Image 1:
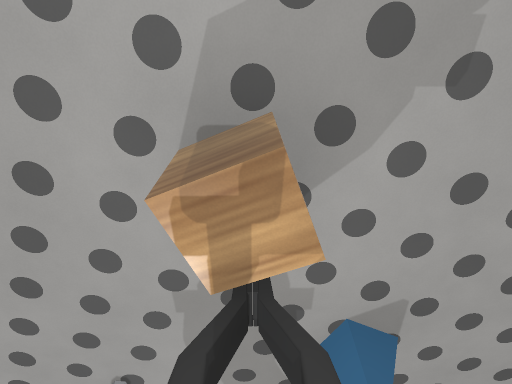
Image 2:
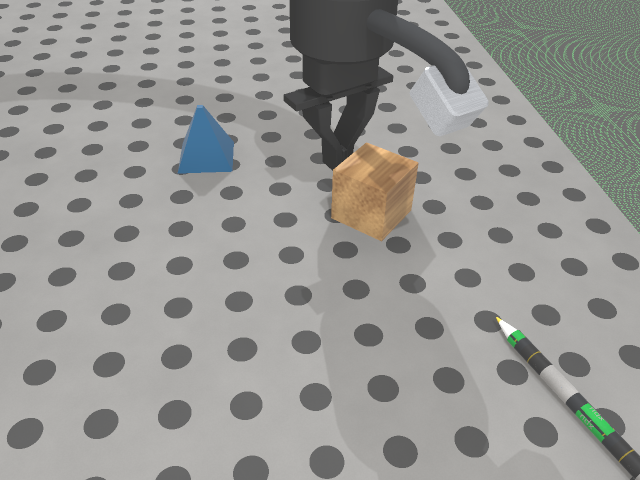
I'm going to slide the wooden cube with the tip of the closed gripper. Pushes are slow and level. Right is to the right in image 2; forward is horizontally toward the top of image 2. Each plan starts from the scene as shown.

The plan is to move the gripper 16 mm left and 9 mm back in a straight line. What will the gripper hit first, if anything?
Nothing

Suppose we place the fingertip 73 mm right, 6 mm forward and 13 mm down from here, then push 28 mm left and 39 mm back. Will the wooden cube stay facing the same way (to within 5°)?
No.

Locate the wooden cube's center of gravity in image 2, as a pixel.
(373, 190)
